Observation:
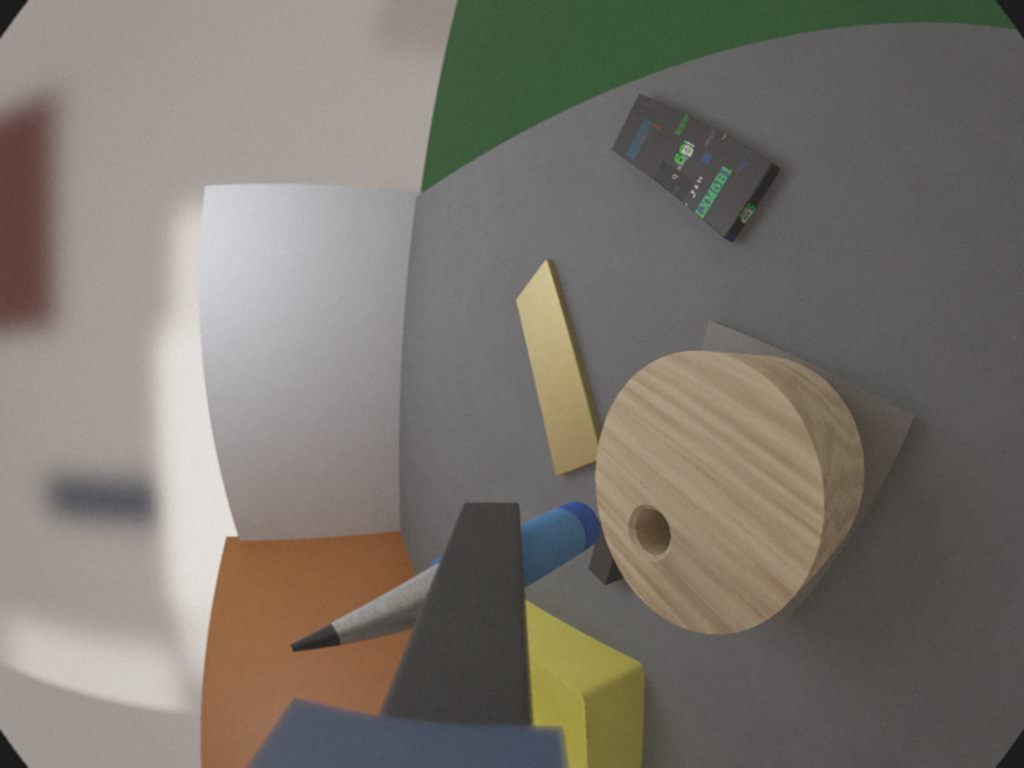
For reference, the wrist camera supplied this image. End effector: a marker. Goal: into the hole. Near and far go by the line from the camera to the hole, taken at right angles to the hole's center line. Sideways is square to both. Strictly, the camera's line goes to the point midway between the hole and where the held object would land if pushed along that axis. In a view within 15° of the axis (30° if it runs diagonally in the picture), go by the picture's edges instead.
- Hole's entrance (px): (648, 533)
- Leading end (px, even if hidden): (580, 524)
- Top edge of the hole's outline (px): (641, 510)
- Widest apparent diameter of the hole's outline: 48 px
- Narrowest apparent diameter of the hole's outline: 34 px
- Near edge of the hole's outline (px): (665, 528)
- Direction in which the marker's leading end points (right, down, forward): [0.69, -0.05, 0.72]

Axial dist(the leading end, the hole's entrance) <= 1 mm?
No
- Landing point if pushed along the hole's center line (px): (626, 511)

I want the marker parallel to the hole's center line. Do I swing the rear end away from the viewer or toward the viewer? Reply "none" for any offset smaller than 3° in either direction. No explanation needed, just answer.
Away

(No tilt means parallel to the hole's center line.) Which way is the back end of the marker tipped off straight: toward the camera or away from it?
The back end is tipped toward the camera.

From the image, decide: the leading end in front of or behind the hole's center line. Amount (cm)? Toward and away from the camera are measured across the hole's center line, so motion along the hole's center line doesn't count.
Behind, 0.82 cm

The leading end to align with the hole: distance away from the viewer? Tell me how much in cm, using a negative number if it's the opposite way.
-0.82

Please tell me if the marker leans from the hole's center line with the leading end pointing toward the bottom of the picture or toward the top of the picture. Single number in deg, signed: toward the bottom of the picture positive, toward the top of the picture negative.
-11

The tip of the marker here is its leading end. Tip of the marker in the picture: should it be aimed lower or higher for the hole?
lower
